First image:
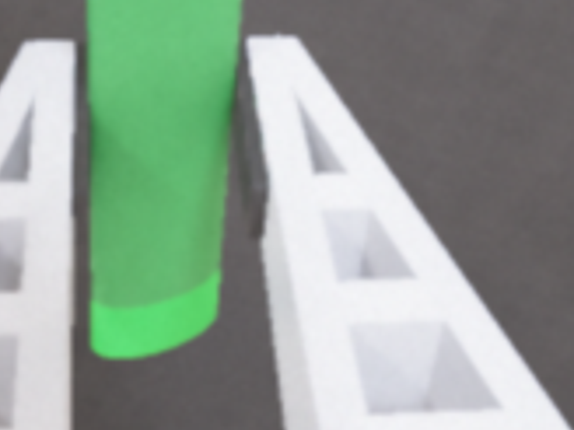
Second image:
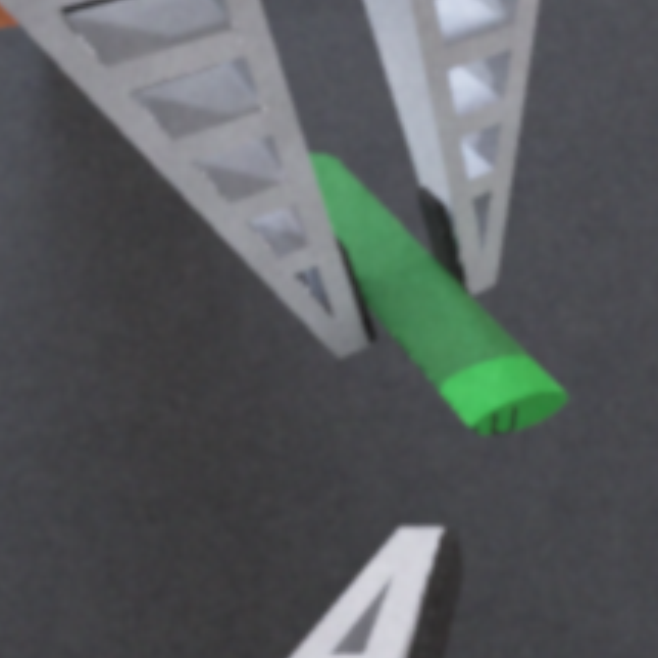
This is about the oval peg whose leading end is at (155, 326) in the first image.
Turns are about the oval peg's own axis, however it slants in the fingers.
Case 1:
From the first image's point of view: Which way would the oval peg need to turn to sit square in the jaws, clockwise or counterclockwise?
clockwise
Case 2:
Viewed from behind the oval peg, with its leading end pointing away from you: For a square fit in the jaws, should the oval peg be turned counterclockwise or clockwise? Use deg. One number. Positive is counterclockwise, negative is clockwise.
-16
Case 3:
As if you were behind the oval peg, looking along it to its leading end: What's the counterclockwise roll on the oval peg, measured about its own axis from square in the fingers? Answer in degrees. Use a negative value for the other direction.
16
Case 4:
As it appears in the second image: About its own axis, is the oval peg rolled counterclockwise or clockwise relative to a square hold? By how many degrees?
clockwise, 16 deg
